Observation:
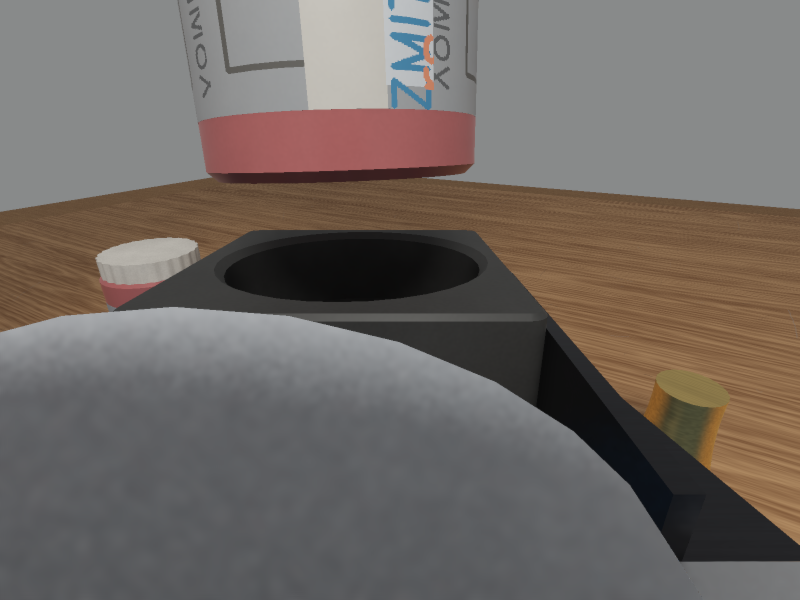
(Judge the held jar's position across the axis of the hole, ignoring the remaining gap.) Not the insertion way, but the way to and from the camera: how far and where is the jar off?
6 mm too close to the camera
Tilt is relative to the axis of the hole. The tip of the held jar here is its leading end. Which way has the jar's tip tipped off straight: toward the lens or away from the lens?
Toward the lens, by 2°.
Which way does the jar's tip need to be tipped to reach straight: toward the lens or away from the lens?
Away from the lens, by 2°.
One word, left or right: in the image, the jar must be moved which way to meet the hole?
right
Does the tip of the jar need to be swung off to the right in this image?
No.
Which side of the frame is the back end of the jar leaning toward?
Left
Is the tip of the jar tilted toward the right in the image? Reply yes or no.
yes
